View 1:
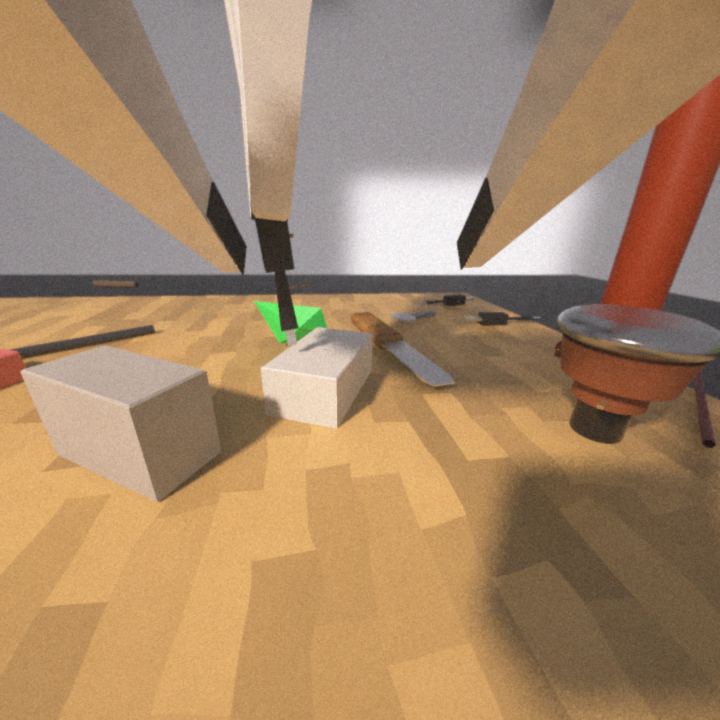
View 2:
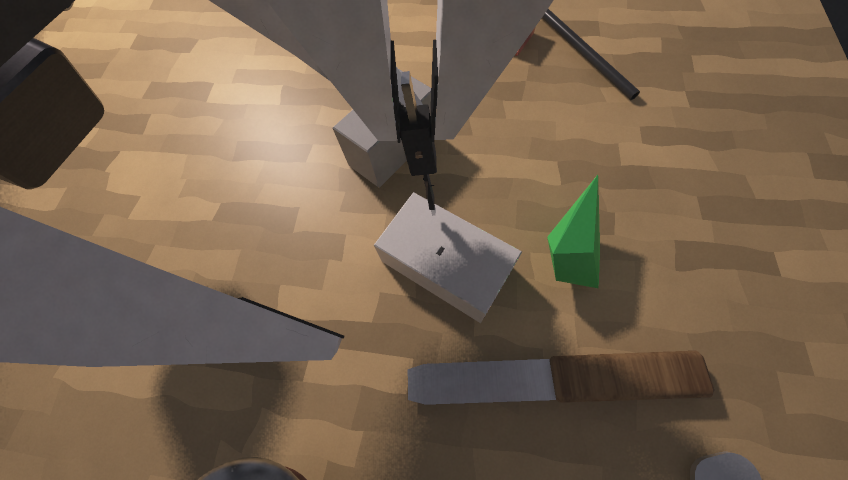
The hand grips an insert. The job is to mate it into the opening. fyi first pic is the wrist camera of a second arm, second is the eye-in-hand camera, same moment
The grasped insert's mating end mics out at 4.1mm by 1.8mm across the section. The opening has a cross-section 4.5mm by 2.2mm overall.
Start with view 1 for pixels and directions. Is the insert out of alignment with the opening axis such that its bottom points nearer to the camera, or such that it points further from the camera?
further
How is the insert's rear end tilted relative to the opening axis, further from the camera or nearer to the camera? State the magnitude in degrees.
nearer, 5.7 deg
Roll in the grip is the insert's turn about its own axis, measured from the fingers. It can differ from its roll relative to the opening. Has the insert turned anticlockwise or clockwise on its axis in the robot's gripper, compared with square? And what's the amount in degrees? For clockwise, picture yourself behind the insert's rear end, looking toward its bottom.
Can't tell exactly from this view: probably between 24.0 deg clockwise and 5.0 deg anticlockwise. A closer look or another angle would help.
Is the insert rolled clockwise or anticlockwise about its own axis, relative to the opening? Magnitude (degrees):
Unclear from this view: somewhere between 9.0 deg anticlockwise and 39.0 deg anticlockwise. I'd look again from closer, or from another side.
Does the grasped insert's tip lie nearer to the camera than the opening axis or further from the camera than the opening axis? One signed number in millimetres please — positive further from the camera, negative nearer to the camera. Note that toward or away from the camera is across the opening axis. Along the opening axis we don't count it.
-5.6
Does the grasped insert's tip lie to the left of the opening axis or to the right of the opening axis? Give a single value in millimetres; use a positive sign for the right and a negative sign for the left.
-17.7
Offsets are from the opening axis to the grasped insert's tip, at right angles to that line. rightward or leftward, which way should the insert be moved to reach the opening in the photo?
rightward
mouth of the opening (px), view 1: (329, 349)
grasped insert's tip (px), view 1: (292, 344)
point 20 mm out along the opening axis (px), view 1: (328, 311)
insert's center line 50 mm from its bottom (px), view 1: (272, 232)
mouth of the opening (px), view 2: (440, 251)
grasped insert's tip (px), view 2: (433, 212)
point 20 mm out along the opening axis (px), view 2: (440, 234)
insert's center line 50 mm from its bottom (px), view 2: (418, 137)
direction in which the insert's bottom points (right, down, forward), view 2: [0.14, 0.48, 0.87]
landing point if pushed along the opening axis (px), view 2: (434, 217)
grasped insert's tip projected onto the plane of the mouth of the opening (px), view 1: (293, 355)
